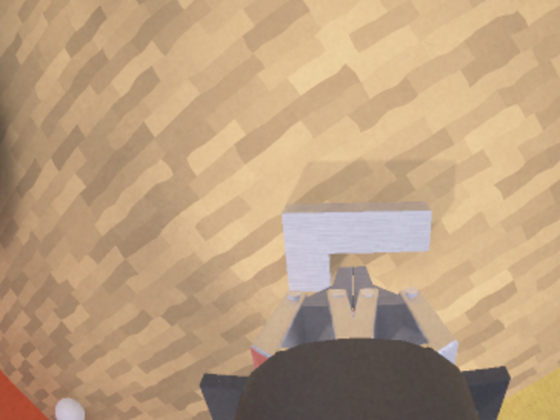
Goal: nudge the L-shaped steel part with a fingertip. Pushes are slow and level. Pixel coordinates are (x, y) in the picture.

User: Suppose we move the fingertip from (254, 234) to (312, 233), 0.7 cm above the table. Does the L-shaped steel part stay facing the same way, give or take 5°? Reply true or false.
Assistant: true
